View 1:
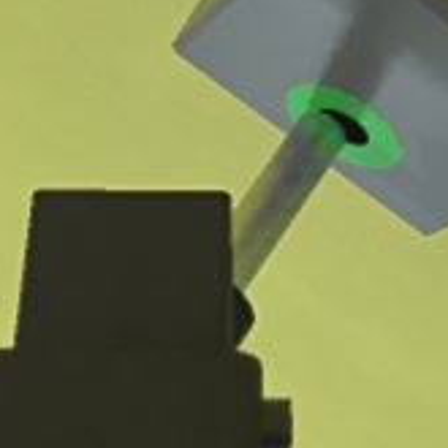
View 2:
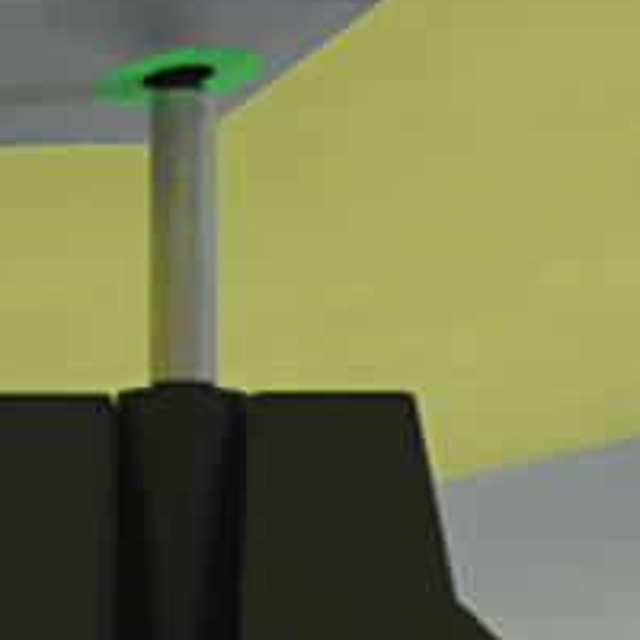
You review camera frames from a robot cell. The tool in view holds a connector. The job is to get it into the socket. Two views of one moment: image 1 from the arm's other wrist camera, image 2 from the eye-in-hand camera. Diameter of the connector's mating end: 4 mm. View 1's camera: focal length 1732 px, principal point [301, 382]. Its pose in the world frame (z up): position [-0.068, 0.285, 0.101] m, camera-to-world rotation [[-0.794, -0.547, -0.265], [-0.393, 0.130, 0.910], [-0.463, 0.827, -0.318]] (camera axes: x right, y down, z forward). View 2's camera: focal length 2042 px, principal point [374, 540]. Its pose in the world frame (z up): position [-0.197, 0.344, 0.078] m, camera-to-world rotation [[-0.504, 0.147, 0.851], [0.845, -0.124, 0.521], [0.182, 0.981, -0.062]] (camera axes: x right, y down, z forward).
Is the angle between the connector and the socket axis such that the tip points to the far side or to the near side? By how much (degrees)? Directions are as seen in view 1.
9.7 degrees to the far side
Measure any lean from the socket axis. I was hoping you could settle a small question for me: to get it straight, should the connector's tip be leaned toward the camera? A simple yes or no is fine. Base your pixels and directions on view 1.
Yes
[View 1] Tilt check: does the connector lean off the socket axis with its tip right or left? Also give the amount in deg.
3.4 degrees right
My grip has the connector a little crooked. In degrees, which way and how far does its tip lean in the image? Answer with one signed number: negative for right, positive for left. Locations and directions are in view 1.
-3.4°
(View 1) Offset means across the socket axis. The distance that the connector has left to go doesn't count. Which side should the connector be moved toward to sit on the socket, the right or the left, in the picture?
right
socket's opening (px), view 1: [343, 126]
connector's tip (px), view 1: [325, 125]
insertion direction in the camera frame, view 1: [0.46, -0.83, 0.32]
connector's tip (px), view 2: [183, 88]
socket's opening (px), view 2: [177, 76]
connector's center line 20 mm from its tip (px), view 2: [182, 428]
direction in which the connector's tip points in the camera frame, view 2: [0.00, -1.00, 0.06]
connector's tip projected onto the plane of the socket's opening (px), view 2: [182, 82]
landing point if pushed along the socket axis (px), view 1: [328, 121]
